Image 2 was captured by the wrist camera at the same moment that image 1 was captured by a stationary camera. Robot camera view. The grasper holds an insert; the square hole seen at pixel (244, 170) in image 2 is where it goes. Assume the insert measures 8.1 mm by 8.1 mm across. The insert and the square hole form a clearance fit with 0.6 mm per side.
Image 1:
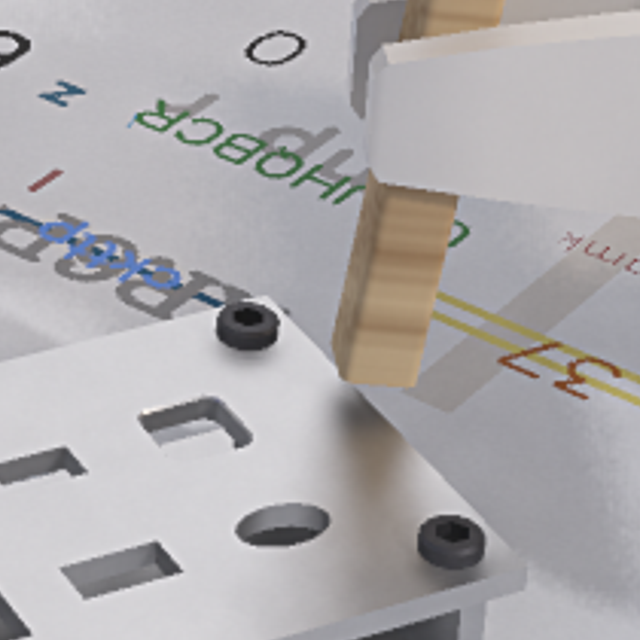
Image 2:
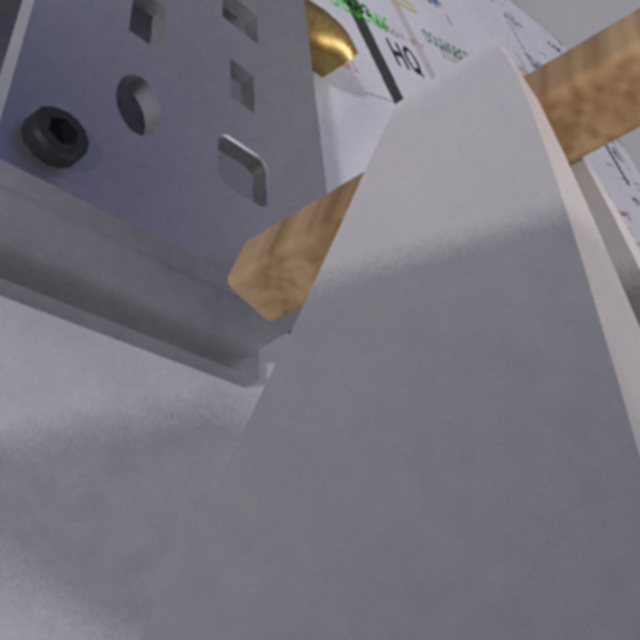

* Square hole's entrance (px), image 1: (195, 428)
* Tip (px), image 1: (373, 362)
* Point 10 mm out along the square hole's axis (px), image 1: (201, 345)
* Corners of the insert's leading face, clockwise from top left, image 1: (329, 336), (405, 343), (417, 388), (340, 382)
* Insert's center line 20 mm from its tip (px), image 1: (410, 199)
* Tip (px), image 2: (260, 280)
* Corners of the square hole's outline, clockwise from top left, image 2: (219, 131), (266, 161), (269, 210), (219, 180)
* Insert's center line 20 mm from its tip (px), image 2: (386, 209)
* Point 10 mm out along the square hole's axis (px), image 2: (298, 133)
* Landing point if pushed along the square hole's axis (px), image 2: (243, 291)
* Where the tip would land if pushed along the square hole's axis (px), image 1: (371, 385)

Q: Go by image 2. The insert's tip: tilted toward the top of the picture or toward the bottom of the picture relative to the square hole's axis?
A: Up

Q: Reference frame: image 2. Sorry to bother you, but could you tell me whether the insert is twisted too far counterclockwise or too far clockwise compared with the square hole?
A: Clockwise

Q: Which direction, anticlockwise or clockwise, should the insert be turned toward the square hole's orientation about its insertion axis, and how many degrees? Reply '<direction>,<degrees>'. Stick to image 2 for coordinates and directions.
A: anticlockwise,22

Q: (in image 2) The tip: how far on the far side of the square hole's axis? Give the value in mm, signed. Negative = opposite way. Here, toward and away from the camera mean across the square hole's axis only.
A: -15.7

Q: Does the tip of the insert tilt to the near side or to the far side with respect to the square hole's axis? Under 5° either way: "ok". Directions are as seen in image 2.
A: Far side

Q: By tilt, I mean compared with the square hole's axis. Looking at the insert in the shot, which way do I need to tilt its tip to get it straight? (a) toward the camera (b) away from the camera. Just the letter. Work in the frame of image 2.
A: a
